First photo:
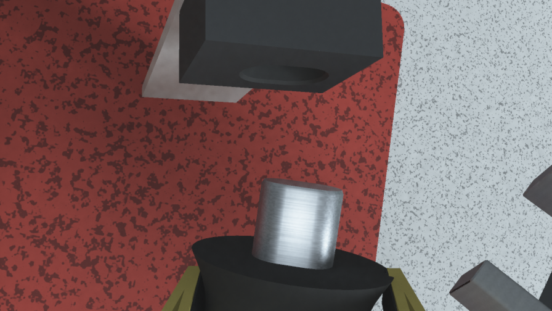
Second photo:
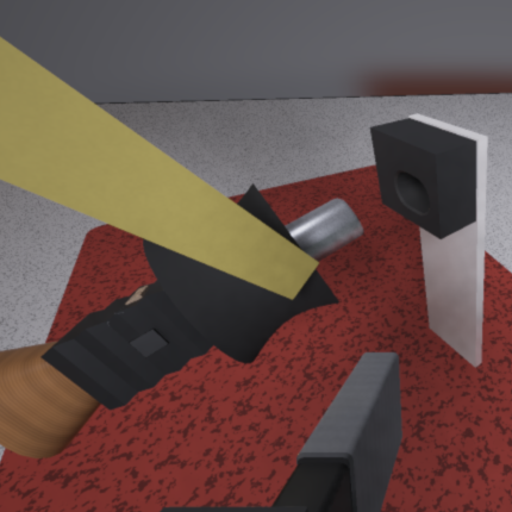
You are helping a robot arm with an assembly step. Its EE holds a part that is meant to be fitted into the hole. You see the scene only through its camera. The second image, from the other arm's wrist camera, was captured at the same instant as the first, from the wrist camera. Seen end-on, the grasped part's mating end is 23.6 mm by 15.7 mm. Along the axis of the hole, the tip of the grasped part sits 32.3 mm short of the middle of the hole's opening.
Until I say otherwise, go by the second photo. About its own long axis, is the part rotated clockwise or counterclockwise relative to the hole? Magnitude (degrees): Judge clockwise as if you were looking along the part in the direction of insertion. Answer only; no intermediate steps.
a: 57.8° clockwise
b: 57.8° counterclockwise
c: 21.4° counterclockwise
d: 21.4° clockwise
c
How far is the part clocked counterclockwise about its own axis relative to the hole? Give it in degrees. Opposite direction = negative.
21.4
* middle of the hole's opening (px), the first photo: (284, 75)
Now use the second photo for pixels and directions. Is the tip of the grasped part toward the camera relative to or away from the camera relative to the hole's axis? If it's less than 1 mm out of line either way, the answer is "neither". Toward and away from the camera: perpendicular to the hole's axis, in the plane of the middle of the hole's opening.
toward
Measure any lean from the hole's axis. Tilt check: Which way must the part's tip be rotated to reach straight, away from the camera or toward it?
The tip must be rotated 11.0° away from the camera.
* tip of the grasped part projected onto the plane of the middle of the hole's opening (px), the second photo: (416, 190)
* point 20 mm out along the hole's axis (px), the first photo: (285, 142)
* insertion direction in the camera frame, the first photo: [-0.02, -0.99, 0.13]
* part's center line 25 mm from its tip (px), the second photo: (289, 250)
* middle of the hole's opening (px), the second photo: (411, 193)
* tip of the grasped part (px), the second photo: (350, 215)
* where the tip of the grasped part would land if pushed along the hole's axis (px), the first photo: (300, 74)
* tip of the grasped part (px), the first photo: (302, 184)
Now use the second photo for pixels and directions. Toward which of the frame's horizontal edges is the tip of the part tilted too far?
Toward the top edge
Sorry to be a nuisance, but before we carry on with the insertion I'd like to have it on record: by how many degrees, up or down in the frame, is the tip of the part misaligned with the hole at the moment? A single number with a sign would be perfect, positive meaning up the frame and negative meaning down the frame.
+8.9°
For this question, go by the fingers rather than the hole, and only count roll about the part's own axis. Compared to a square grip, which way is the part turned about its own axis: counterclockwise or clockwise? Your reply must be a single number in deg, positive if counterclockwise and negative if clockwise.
1.3
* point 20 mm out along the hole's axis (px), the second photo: (373, 208)
